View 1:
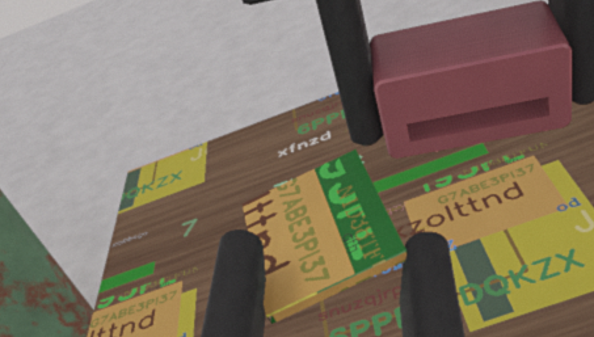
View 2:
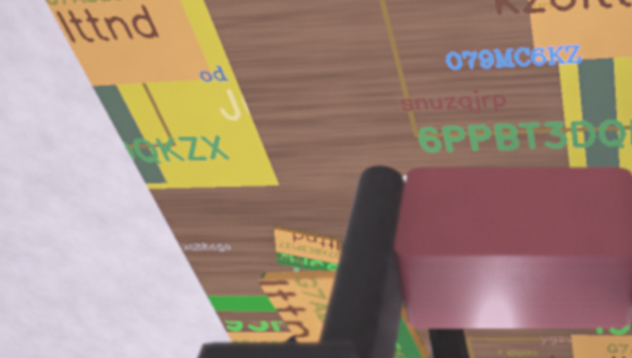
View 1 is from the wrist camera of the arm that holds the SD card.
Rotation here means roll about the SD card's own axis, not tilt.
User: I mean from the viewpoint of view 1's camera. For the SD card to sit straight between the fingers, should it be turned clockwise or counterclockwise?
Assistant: Clockwise
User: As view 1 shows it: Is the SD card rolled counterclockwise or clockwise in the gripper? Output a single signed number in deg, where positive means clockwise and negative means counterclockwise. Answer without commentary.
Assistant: -23
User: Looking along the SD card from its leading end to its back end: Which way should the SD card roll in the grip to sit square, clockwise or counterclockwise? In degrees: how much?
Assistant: 23 deg counterclockwise
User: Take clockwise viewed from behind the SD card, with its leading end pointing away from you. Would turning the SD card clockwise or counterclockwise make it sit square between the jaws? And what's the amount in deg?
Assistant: 23 deg clockwise
